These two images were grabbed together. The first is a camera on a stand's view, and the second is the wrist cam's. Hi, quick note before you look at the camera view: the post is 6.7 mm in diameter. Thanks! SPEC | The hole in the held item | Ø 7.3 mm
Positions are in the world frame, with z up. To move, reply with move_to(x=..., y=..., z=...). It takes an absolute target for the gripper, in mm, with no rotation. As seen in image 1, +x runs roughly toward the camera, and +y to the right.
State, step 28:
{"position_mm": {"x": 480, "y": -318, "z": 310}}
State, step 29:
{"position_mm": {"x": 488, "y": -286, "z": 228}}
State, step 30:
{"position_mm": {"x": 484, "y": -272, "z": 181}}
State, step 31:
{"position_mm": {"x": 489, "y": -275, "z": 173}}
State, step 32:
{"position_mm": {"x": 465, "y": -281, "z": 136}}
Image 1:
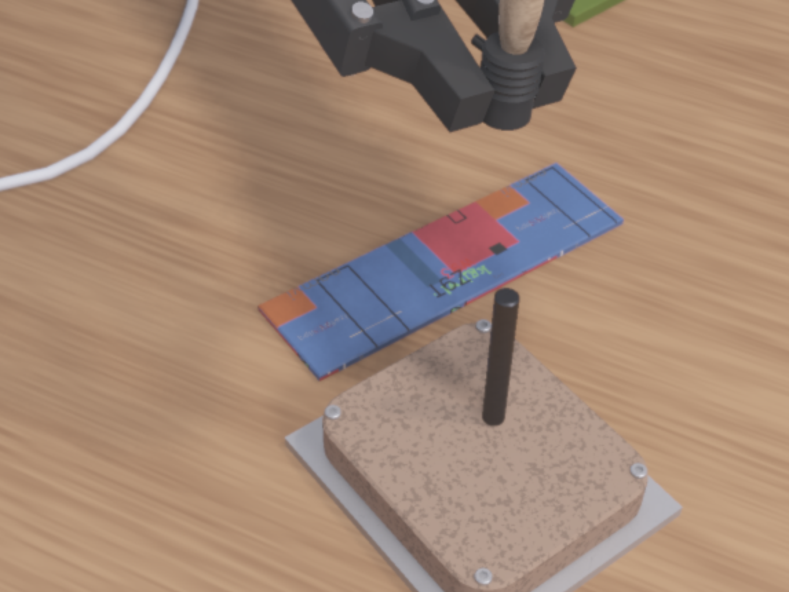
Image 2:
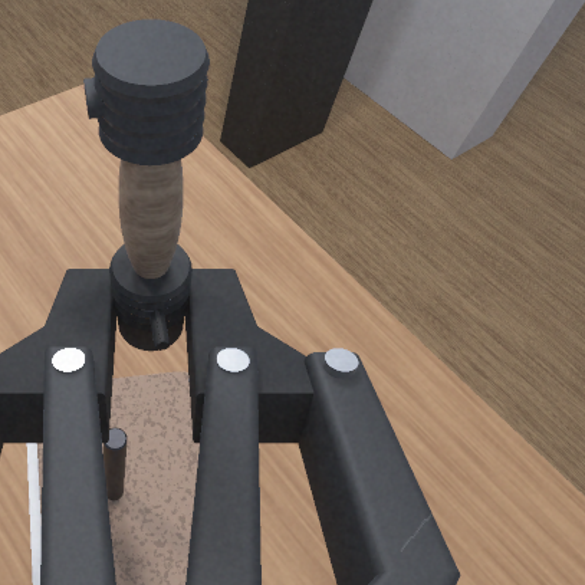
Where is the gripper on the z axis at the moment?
136 mm
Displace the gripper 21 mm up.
move_to(x=465, y=-281, z=157)
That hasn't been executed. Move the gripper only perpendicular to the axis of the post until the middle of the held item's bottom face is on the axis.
move_to(x=462, y=-276, z=136)
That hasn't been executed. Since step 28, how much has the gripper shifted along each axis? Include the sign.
{"x": -15, "y": 37, "z": -174}
